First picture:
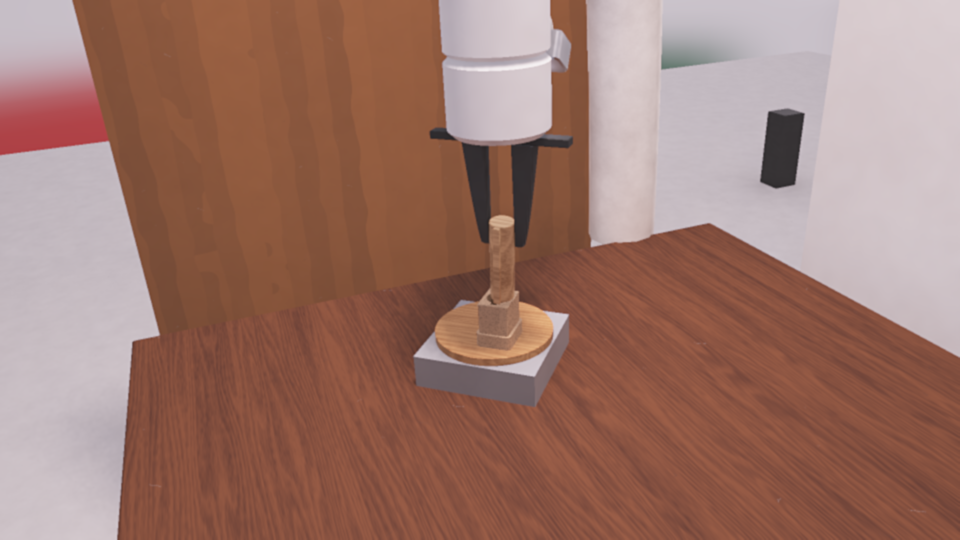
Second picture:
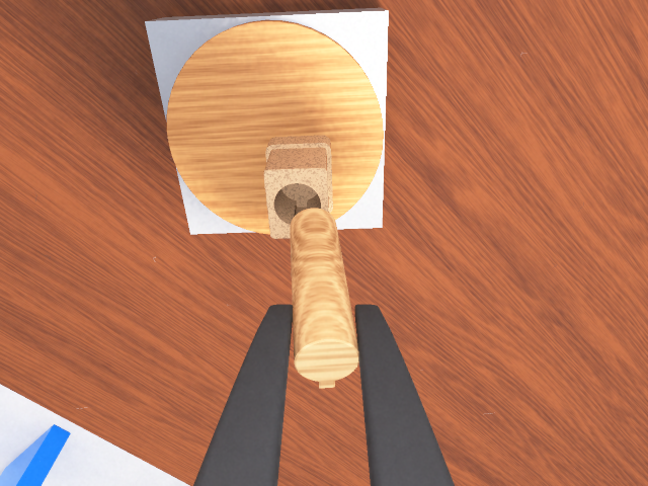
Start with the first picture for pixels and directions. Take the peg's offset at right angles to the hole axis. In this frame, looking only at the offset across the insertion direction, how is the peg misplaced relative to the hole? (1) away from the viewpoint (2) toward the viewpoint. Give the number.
2

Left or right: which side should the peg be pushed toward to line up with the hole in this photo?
left

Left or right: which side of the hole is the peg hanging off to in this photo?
right

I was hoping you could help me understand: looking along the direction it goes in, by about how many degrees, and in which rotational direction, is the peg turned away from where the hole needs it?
2° clockwise

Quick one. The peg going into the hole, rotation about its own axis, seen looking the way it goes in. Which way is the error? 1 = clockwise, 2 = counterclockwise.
1

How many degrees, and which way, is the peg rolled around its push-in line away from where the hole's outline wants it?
2° clockwise.

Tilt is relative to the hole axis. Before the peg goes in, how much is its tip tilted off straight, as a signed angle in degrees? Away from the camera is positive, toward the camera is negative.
+8°

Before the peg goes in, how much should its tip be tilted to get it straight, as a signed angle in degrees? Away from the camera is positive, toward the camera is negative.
-8°
